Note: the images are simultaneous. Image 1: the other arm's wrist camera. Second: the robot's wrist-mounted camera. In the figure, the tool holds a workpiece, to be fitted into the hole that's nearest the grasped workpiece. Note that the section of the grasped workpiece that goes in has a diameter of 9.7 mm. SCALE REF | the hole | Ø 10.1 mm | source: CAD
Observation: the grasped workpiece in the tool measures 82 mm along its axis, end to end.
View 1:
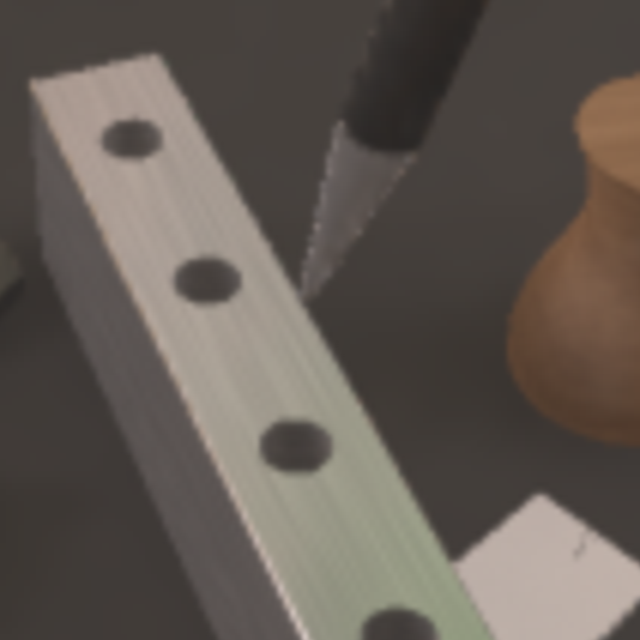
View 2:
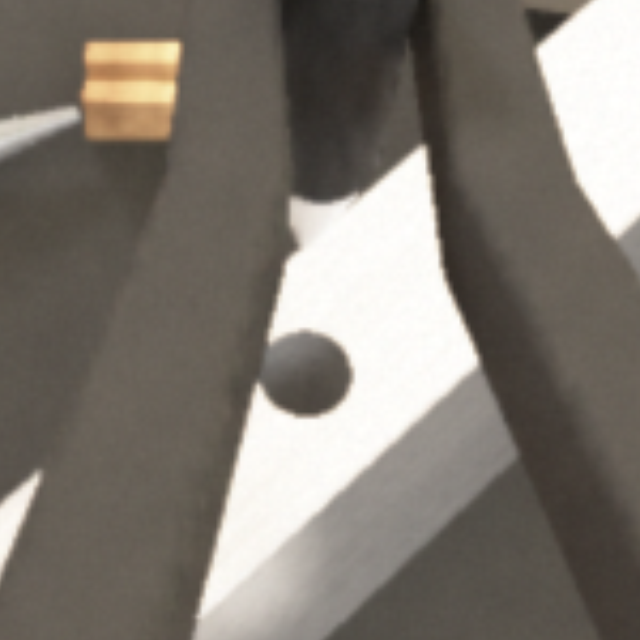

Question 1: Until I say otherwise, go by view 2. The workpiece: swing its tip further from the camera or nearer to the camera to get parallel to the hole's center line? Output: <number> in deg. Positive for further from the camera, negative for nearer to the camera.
-15

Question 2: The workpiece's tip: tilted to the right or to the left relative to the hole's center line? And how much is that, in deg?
left, 2°
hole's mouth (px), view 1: x=296, y=446
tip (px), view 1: x=307, y=294
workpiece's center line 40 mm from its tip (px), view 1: x=410, y=60
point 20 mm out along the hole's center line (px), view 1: x=301, y=341
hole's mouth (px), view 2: x=305, y=373
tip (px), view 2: x=306, y=238
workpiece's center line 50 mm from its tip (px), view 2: x=333, y=72
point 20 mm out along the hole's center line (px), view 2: x=310, y=279
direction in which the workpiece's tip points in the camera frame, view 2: [0.02, 0.44, 0.90]
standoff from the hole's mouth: 2.91 cm
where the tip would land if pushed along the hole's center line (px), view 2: x=300, y=378
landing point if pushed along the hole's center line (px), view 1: x=298, y=450

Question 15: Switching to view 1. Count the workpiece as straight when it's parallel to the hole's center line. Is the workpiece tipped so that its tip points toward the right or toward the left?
Its tip points toward the left.

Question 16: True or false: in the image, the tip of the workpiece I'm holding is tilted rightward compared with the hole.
False
